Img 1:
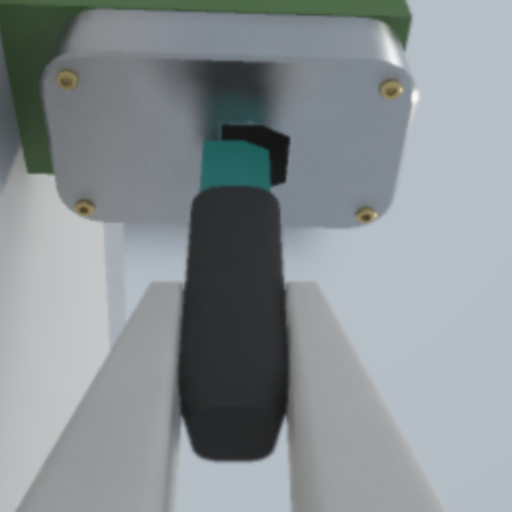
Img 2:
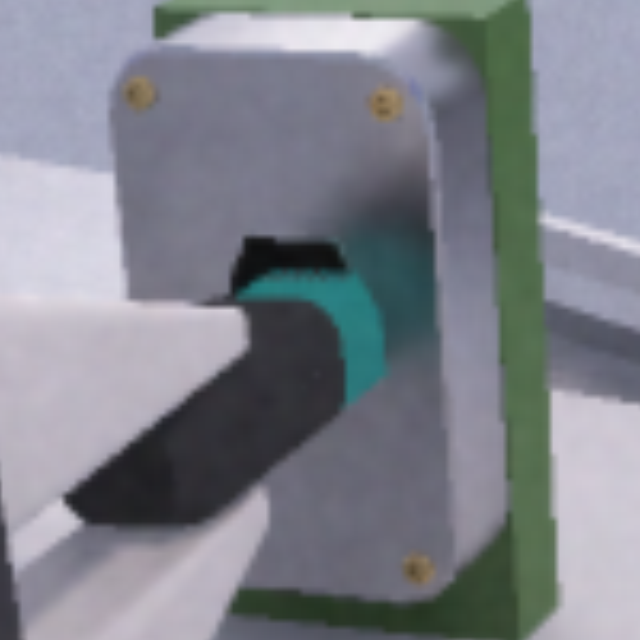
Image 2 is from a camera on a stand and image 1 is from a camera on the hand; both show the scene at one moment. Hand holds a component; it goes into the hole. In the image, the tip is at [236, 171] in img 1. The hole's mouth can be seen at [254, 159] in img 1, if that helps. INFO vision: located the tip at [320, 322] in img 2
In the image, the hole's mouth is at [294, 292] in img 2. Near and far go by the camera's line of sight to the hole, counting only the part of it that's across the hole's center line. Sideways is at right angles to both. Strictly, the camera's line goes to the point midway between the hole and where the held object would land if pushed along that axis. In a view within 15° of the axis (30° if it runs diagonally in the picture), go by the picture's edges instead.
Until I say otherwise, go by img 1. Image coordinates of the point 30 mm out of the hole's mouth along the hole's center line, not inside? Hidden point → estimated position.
[257, 285]
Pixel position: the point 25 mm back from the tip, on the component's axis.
[235, 273]
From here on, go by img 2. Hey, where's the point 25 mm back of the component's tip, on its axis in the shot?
[227, 392]
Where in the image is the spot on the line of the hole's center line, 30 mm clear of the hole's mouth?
[180, 375]
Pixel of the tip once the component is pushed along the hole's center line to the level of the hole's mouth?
[321, 321]
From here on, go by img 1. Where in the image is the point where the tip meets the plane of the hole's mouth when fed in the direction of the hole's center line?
[236, 171]
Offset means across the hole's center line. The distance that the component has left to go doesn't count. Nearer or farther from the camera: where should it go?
nearer
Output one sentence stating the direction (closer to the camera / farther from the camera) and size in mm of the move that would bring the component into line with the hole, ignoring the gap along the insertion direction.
Move it 3 mm closer to the camera.
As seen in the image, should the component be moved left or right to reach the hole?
Right
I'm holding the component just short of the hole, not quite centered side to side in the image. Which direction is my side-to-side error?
Leftward.
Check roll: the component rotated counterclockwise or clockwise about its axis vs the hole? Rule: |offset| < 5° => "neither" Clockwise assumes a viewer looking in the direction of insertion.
neither
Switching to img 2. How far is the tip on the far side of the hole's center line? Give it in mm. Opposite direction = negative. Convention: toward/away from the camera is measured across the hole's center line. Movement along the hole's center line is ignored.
-1
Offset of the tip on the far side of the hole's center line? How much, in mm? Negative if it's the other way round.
-1
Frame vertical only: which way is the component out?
Toward the bottom
